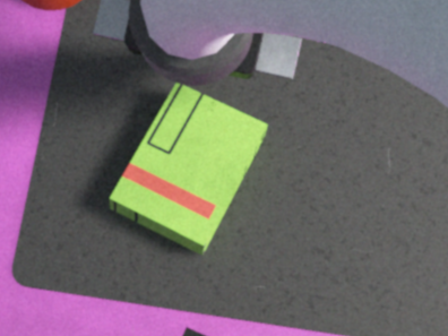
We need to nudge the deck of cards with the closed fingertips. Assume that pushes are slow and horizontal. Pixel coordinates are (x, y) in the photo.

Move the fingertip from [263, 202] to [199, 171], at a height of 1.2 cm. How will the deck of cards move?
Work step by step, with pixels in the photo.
In the photo, it goes mostly left.
The center of mass is at [189, 166].
The push's line passes through the center of mass.
Pushing left, through the center of mass, slides it with almost no turn.
Answer: It slides along with almost no turn.
